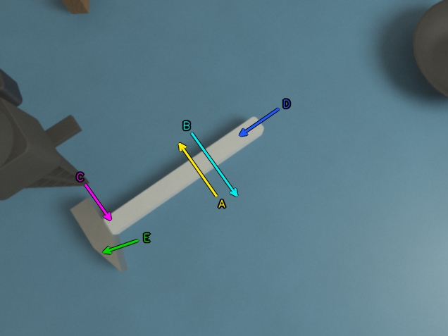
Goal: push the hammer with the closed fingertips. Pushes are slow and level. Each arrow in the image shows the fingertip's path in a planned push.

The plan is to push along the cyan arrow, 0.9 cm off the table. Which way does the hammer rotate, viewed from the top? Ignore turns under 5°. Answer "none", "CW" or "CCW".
CW

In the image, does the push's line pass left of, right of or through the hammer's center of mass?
Right of it

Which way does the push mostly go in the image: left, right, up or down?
down

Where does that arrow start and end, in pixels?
From [192, 133] to [236, 195]
